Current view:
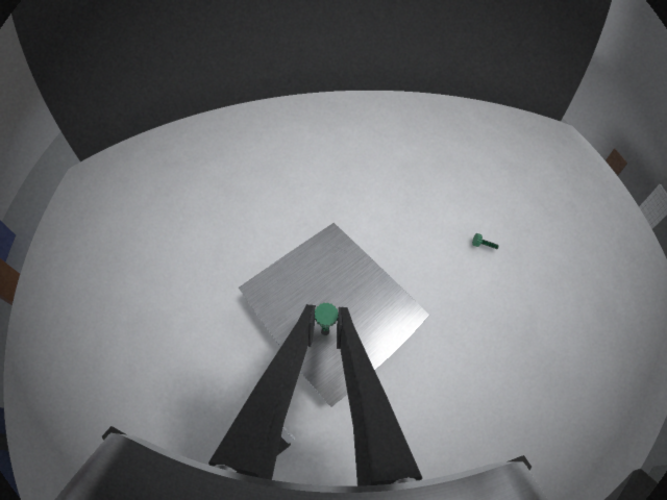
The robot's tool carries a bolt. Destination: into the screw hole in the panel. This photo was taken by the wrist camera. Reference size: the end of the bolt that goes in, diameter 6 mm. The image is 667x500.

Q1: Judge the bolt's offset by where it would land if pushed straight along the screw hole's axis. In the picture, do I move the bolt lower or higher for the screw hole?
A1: Move it lower in the picture.
